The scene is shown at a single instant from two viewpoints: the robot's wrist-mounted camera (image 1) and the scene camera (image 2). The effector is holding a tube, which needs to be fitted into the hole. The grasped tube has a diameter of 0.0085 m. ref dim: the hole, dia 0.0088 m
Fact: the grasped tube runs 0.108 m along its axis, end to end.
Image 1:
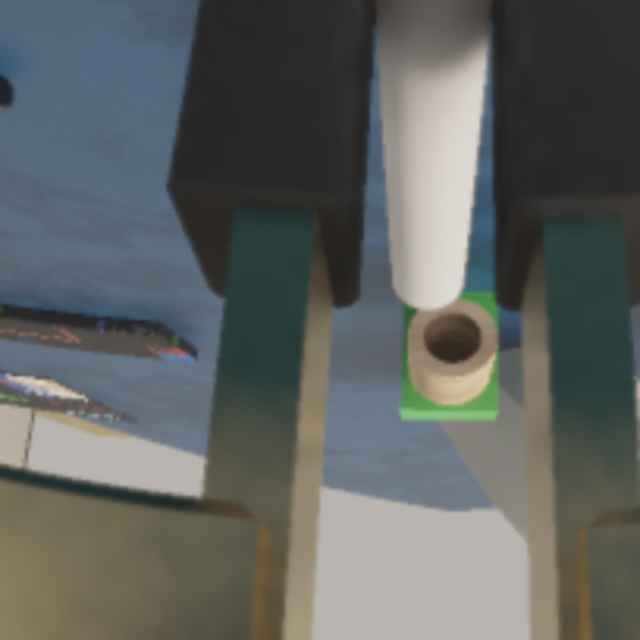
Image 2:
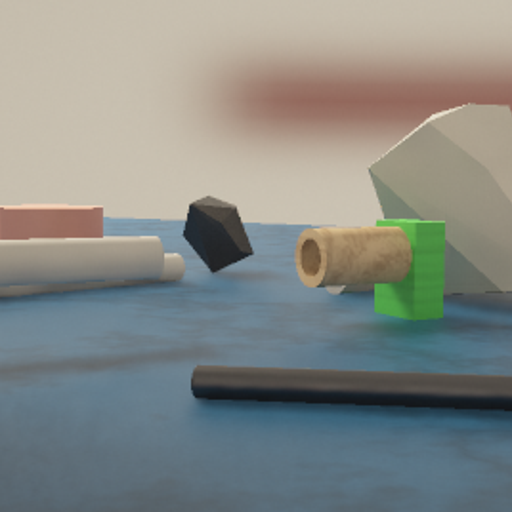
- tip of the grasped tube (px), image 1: (427, 278)
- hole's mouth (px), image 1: (452, 337)
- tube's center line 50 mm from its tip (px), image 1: (431, 116)
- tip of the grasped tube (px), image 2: (155, 257)
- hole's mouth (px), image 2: (310, 258)
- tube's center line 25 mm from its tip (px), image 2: (30, 262)
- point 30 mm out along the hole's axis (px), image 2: (187, 263)
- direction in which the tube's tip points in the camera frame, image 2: [0.85, -0.05, 0.53]
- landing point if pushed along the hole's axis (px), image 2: (319, 251)
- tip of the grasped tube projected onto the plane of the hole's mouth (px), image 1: (426, 347)
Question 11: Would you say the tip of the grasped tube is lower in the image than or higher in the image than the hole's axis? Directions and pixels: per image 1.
lower
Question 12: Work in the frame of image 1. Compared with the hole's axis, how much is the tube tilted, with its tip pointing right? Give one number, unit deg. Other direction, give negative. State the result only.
0
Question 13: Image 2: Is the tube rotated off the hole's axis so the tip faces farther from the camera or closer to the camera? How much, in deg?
0°
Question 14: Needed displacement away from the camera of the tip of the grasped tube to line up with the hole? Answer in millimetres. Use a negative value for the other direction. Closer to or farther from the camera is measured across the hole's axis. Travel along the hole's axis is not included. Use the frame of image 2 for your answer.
4
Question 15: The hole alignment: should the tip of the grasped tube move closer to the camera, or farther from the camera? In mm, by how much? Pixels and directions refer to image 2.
farther, 4 mm
